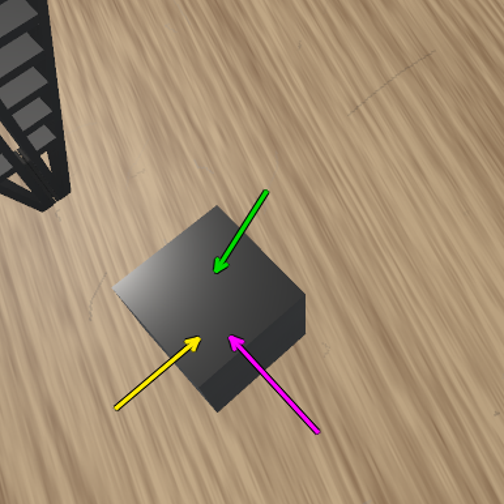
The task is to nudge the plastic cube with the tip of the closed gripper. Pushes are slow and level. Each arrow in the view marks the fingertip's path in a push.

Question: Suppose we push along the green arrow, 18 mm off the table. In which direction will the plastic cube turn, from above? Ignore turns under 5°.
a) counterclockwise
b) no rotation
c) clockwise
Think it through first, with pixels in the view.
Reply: The push goes from (266, 191) to (216, 270).
In the view, it goes mostly down.
The center of mass is at (217, 312).
The push's line passes left of the center of mass.
Pushing down, left of the center of mass, turns it counterclockwise.
Answer: a
